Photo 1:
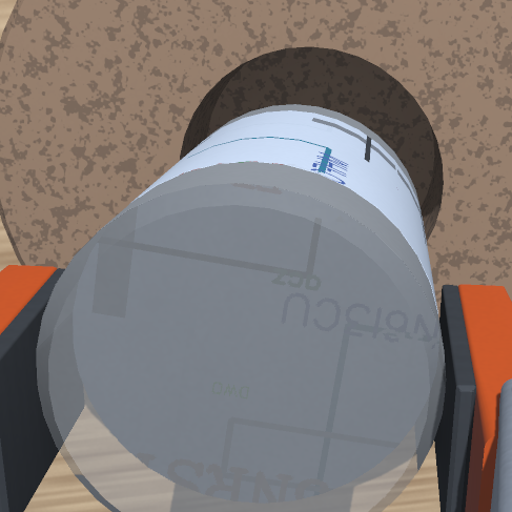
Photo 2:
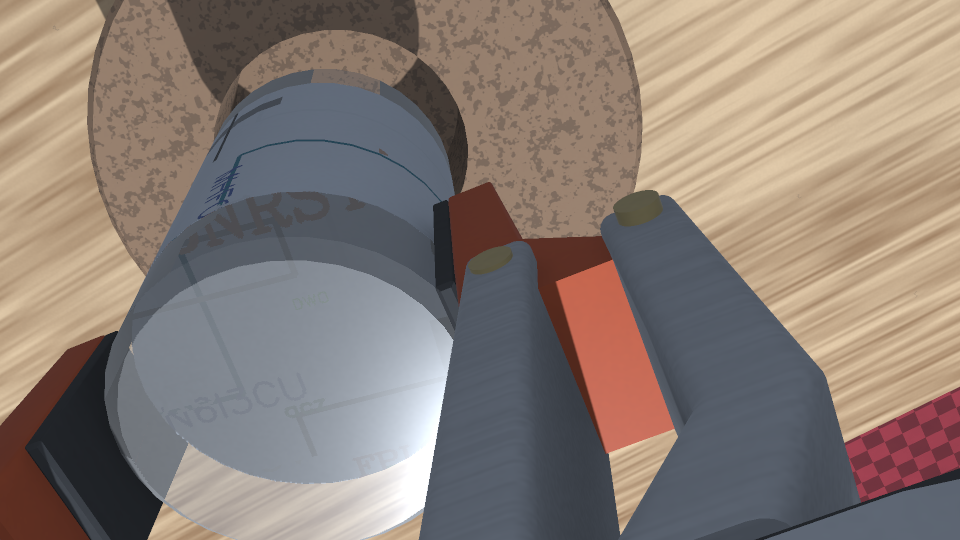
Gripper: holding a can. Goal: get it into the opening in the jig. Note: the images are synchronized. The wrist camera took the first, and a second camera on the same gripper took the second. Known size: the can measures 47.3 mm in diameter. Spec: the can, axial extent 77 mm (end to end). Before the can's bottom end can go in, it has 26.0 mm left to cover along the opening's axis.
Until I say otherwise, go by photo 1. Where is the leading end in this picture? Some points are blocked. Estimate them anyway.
(298,227)

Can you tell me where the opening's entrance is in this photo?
(312,181)

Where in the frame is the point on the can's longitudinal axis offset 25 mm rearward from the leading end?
(286,263)

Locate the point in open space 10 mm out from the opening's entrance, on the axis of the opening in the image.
(309,191)

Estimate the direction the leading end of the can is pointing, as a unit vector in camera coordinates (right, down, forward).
[-0.06, -0.30, 0.95]

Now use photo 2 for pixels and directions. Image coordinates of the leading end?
(332,184)

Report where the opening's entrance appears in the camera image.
(342,156)

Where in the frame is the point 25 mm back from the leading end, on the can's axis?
(324,237)

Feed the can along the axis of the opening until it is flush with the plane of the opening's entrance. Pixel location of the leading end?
(338,140)

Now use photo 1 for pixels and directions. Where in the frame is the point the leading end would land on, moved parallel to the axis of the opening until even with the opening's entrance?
(308,199)

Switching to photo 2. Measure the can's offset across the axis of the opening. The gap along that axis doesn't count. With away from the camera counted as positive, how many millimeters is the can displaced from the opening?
-4 mm

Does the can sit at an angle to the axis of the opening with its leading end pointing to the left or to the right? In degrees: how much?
0 degrees

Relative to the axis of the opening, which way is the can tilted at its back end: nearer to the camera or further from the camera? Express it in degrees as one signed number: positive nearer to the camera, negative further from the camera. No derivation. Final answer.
0

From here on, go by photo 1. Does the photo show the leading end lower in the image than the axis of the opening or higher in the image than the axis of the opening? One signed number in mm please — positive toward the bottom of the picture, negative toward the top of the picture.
+4

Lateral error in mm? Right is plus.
-1 mm
